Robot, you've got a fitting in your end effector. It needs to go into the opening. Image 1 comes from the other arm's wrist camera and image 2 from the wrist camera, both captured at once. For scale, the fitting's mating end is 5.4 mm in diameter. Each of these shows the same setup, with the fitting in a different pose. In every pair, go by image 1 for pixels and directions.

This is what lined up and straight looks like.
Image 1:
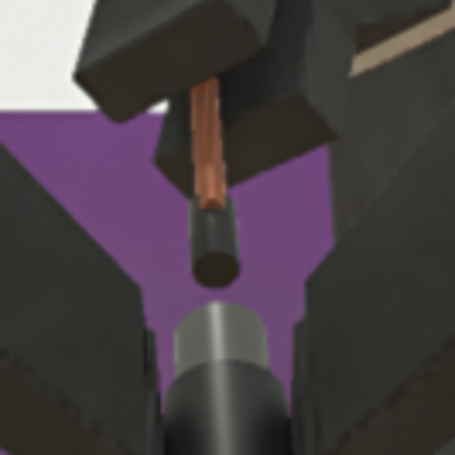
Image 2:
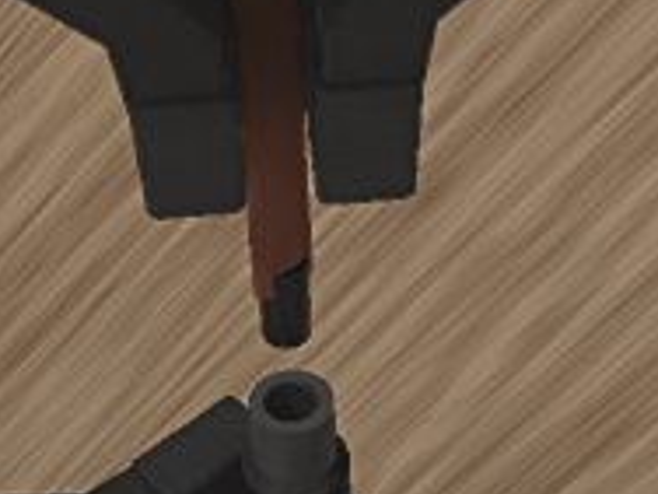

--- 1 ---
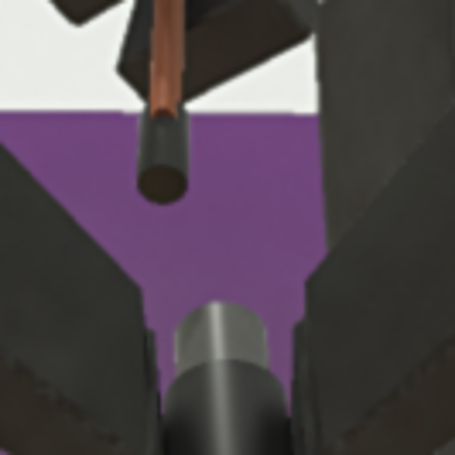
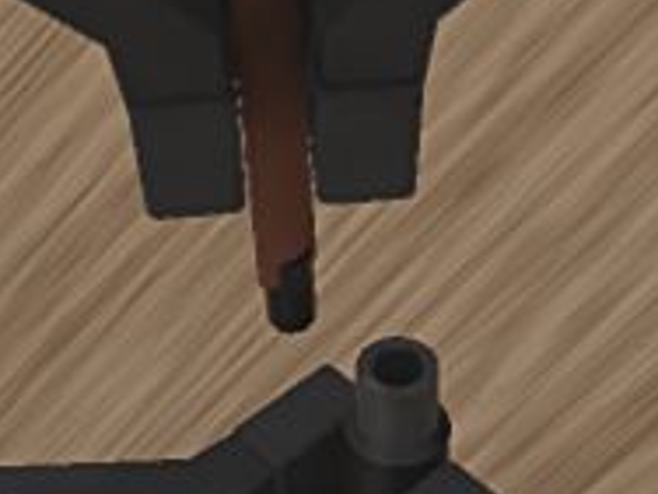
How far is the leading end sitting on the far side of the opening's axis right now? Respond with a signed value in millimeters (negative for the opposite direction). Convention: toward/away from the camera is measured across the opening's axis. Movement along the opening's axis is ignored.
-11
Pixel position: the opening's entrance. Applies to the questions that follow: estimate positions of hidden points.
[220, 338]
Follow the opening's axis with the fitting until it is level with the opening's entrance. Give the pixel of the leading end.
[164, 258]
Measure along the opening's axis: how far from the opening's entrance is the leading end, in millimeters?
11 mm

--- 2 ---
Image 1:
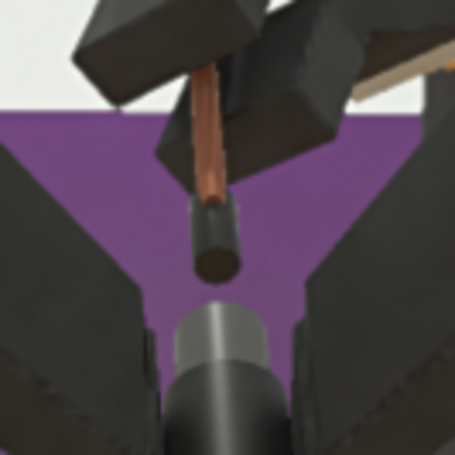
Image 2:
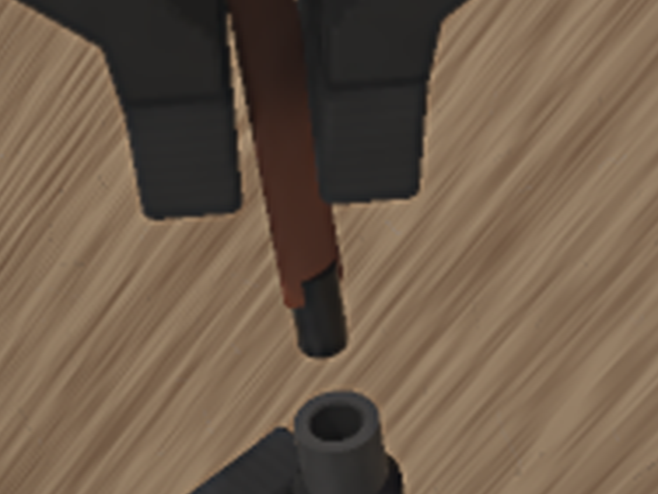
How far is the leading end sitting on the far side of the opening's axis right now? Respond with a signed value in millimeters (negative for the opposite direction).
0
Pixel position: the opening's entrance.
[220, 338]
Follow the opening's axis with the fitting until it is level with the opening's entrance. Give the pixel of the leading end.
[222, 338]
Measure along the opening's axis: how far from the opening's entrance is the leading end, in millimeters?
11 mm
